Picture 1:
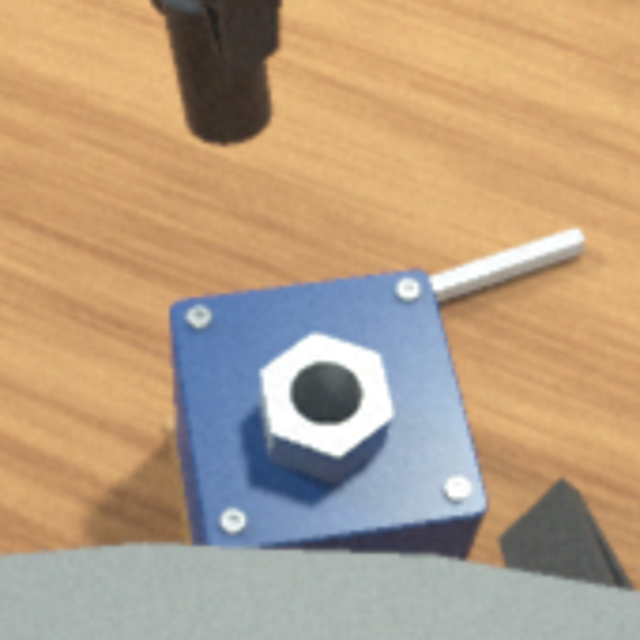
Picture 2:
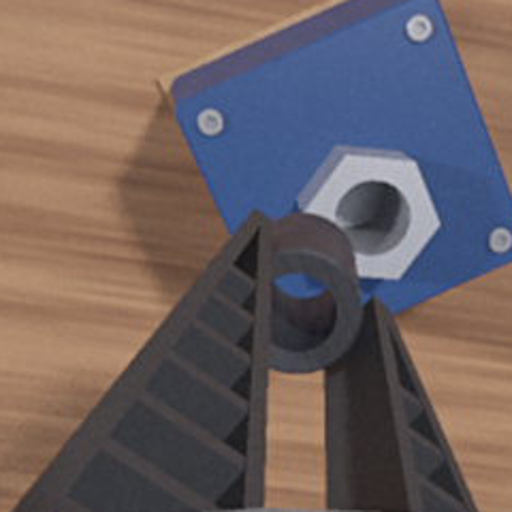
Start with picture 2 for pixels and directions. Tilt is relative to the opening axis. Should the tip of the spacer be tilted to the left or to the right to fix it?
The tip should be tilted to the left.
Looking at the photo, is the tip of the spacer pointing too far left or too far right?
It's pointing too far right.
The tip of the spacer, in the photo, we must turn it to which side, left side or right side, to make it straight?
left
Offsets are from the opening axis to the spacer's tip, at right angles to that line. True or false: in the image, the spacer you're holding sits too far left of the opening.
True
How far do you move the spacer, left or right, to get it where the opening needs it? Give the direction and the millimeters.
20 mm right
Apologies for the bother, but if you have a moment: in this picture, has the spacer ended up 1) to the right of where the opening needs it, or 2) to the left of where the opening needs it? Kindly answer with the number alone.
2
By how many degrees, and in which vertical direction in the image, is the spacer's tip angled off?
3.5° down
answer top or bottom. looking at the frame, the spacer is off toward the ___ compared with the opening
top
